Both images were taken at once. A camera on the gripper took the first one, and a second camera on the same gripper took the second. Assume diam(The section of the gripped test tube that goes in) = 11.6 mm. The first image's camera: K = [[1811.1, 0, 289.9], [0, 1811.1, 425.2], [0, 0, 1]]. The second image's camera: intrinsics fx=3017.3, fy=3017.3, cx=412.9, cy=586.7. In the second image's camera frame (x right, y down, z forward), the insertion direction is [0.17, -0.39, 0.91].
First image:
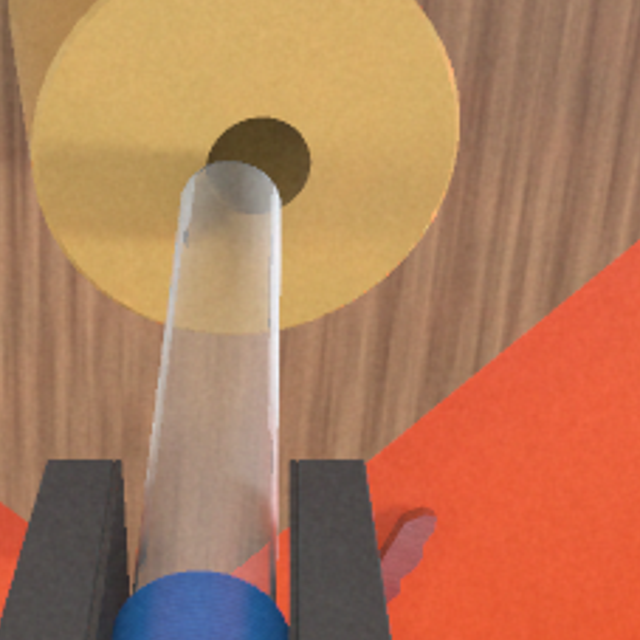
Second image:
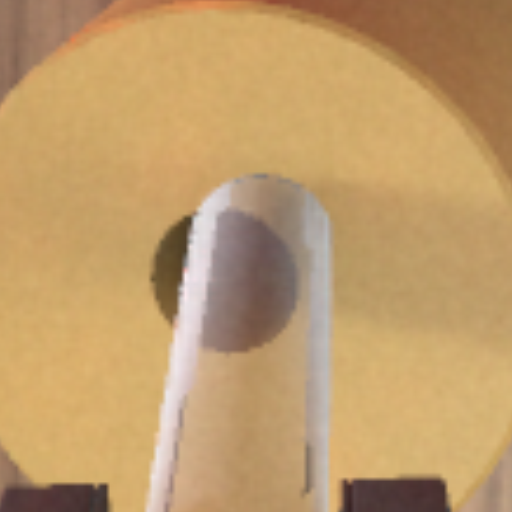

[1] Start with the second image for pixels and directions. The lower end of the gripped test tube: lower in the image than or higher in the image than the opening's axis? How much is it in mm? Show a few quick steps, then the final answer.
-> Tip at (262, 240), opening at (224, 281)
Gap along the axis ≈ 1.1 mm
Pushed straight in, it lands at (265, 236)
Its miss has a component of 47.0 px up in the image
Scale that way ≈ 11.92 px/mm
Offset = 47.0 / 11.92 = 3.9 mm
=> Higher, 3.9 mm
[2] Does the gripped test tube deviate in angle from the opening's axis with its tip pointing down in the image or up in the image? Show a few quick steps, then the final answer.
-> Tip at (262, 240)
50 mm back along its center line: (240, 486)
If it were straight, that would be at (99, 458)
The difference has a component of 24.3 px down in the image
At about 14.37 px/mm, that's 24.3 / 14.37 = 1.7 mm
Its rear end leans asin(1.7 / 50) = 2° that way, so its tip points up in the image
=> Up
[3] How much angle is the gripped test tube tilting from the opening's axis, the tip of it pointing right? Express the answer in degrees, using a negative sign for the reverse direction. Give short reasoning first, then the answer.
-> Tip at (262, 240)
50 mm back along its center line: (240, 486)
If it were straight, that would be at (99, 458)
The difference has a component of 136.9 px right
At about 14.99 px/mm, that's 136.9 / 14.99 = 9.1 mm
Its rear end leans asin(9.1 / 50) = 10° that way, so its tip points left
=> -10
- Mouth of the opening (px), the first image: (258, 166)
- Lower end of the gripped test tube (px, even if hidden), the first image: (230, 203)
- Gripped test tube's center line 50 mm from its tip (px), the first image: (215, 432)
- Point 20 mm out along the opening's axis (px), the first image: (290, 247)
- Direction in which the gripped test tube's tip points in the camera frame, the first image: [0.00, -0.52, 0.85]
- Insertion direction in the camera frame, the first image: [-0.18, -0.55, 0.82]
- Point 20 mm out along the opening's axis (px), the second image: (165, 360)
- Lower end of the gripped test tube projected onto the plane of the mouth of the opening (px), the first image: (229, 199)
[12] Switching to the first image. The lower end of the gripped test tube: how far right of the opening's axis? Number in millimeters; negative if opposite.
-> -4.5
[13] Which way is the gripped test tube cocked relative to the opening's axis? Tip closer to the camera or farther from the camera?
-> Farther
